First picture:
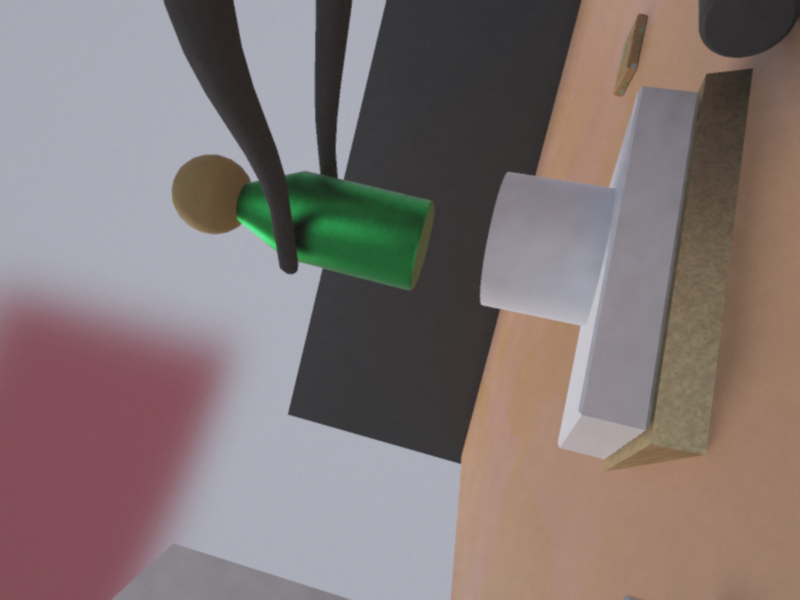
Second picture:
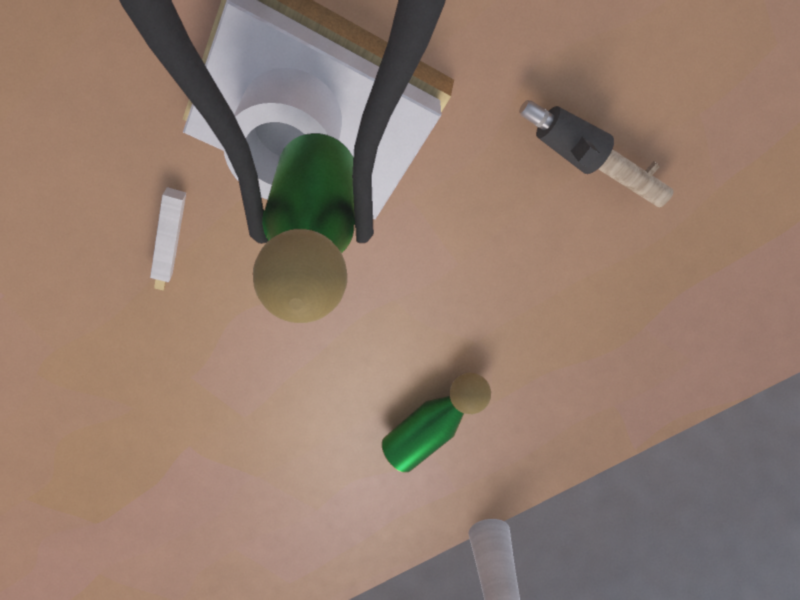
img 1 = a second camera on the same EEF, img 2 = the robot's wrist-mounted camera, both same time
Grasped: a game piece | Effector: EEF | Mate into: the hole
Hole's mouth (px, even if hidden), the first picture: (495, 239)
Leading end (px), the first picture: (423, 246)
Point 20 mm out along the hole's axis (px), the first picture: (419, 225)
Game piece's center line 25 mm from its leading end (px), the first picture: (323, 221)
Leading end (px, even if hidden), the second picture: (317, 169)
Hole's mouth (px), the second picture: (279, 155)
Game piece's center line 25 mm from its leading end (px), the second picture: (310, 212)
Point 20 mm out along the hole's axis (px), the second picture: (268, 191)
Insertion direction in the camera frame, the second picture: [0.01, -0.68, 0.74]
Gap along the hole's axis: 15.0 mm
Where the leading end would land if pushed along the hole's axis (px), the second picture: (323, 143)
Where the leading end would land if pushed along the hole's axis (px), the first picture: (485, 258)
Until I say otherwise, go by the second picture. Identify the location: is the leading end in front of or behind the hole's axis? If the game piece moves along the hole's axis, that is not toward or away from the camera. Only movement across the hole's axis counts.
In front
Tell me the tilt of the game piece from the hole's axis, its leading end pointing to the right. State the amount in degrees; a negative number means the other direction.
-1
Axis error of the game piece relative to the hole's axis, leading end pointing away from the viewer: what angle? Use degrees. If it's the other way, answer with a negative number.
7
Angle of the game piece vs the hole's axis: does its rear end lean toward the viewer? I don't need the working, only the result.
Yes
